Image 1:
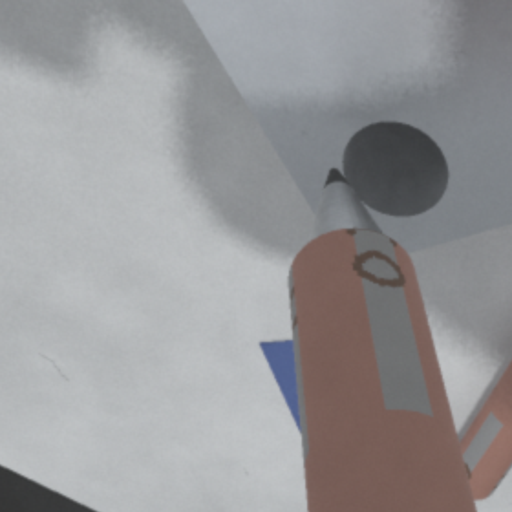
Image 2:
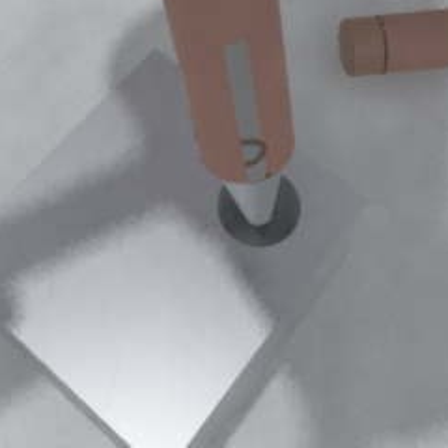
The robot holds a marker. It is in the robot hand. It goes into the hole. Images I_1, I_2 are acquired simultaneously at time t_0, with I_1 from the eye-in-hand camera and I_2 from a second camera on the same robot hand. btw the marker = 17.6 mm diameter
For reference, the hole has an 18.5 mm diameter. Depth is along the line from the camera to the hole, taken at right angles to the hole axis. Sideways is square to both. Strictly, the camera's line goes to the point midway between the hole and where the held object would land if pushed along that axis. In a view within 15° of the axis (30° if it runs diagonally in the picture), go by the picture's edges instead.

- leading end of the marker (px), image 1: (334, 172)
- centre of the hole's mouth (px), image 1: (395, 171)
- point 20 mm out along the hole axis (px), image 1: (381, 237)
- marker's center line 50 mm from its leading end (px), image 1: (369, 379)
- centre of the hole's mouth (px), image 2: (258, 206)
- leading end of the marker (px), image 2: (262, 234)
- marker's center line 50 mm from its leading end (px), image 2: (233, 68)
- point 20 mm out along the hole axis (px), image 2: (263, 168)
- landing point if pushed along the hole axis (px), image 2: (260, 249)
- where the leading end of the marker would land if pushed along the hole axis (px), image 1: (343, 143)

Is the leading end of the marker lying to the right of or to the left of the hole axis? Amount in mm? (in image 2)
right, 1 mm

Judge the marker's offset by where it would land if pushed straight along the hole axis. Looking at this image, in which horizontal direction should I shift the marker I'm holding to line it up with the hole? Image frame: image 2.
To the left.

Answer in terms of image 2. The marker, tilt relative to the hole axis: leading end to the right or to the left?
right

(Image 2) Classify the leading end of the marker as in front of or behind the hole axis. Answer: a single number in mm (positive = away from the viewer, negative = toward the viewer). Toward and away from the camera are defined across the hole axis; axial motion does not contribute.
-10

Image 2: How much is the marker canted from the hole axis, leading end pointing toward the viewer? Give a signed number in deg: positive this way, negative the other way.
10.9

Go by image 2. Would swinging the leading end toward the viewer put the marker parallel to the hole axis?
no
